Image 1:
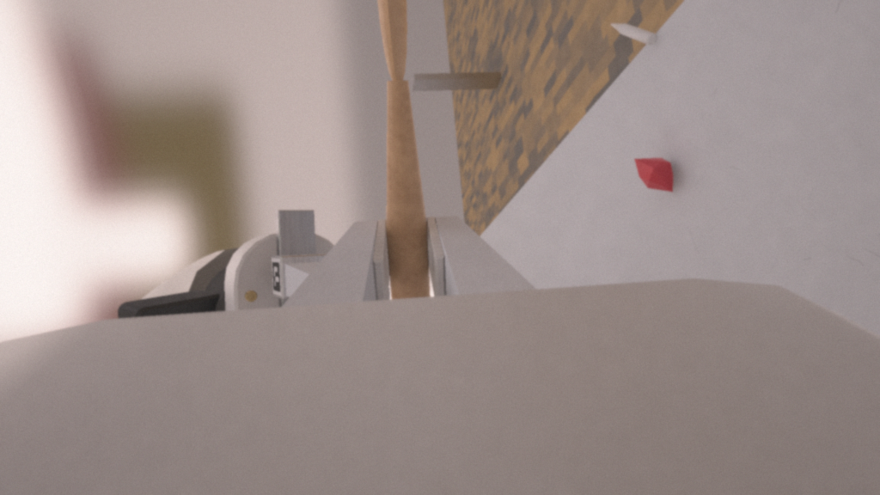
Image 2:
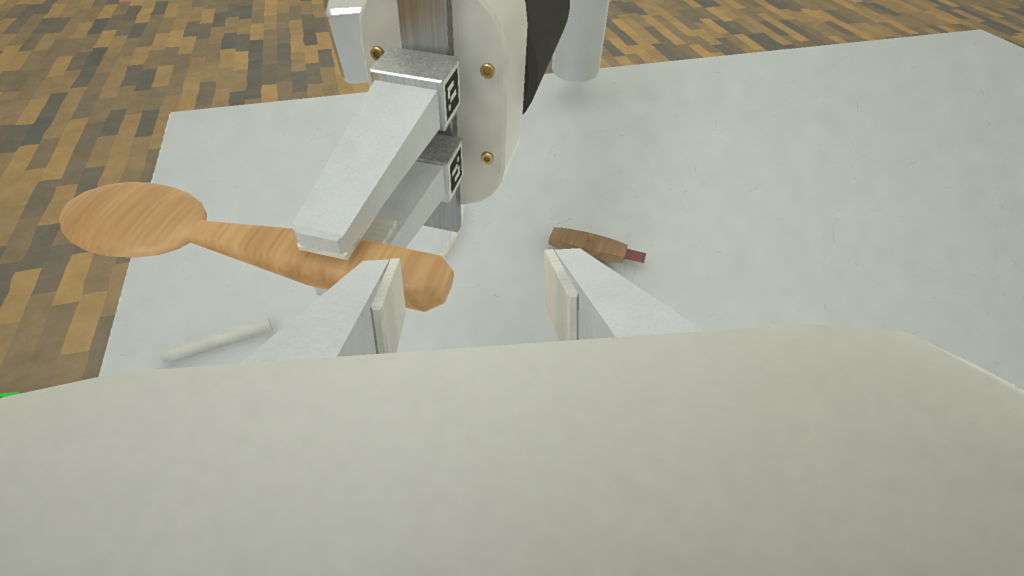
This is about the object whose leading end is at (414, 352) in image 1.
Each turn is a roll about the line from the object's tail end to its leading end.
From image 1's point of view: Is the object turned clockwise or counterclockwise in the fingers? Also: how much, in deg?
Clockwise, 4 degrees
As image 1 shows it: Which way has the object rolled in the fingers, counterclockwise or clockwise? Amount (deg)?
Clockwise, 4 degrees
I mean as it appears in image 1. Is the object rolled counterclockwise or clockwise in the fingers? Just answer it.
Clockwise
